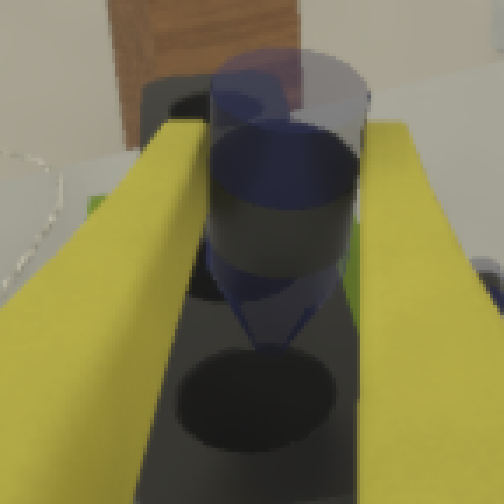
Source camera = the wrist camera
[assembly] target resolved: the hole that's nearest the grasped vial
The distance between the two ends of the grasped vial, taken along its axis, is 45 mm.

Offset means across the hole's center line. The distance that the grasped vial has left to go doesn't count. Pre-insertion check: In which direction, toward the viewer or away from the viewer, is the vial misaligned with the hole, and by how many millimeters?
Away from the viewer, 10.1 mm
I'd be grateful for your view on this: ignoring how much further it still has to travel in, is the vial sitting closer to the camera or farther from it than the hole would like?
farther
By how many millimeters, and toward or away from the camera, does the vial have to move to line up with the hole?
10.1 mm toward the camera.
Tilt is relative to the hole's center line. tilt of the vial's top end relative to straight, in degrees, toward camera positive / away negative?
+10°
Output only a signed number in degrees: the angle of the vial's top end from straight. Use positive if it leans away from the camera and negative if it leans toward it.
-10
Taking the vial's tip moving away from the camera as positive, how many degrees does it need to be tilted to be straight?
-10°
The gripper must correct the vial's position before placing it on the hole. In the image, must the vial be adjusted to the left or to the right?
To the left
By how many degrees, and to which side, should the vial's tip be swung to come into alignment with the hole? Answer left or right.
5 degrees, right
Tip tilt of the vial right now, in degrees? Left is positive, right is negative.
+5°
